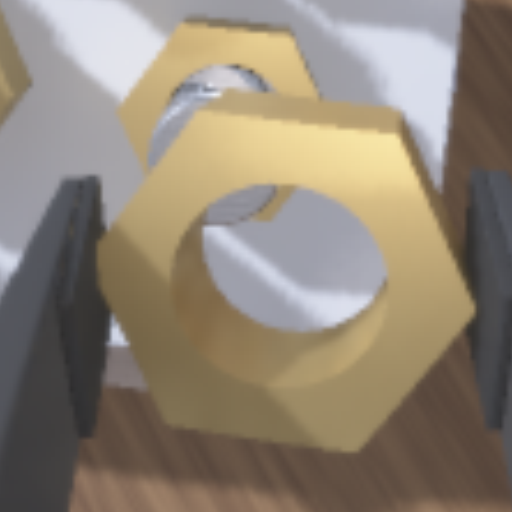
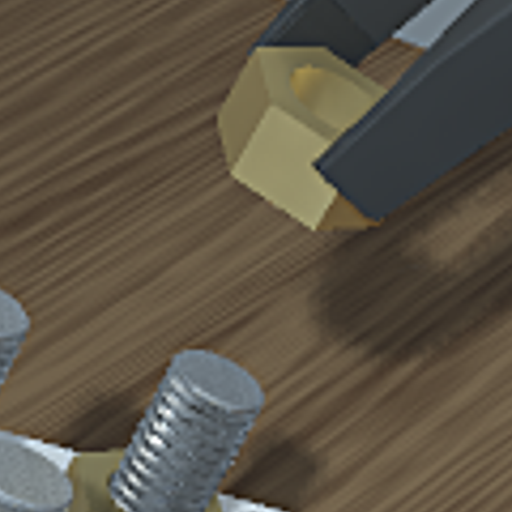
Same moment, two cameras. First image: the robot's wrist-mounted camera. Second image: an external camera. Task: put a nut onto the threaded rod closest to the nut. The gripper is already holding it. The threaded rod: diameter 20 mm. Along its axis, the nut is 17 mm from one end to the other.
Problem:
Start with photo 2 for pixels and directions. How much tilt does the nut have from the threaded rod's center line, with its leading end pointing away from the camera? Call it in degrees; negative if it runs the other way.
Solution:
6

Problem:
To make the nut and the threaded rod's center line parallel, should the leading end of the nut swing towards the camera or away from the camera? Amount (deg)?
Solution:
6° towards

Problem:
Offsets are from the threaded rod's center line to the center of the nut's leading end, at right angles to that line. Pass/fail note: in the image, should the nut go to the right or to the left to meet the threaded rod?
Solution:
To the right

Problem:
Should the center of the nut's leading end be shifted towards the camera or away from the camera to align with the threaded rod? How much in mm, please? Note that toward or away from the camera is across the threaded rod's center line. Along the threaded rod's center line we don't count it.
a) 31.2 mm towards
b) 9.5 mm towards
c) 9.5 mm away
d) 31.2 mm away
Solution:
b

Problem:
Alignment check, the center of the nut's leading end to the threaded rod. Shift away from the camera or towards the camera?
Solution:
Towards

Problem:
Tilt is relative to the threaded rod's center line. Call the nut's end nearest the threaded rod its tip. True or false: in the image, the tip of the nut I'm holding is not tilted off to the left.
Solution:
False

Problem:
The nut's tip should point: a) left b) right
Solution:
b
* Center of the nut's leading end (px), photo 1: [297, 242]
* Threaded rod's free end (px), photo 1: [215, 162]
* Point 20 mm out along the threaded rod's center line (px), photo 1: [207, 194]
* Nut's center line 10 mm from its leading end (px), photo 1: [286, 268]
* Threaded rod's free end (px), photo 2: [220, 378]
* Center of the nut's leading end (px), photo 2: [297, 173]
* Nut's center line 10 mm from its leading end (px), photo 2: [322, 131]
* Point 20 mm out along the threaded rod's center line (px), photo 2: [265, 294]
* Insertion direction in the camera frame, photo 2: [-0.46, 0.75, 0.48]
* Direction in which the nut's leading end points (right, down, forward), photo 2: [-0.48, 0.67, 0.57]
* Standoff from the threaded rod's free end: 40.9 mm
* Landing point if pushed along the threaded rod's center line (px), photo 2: [205, 346]
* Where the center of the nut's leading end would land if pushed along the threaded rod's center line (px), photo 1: [293, 164]
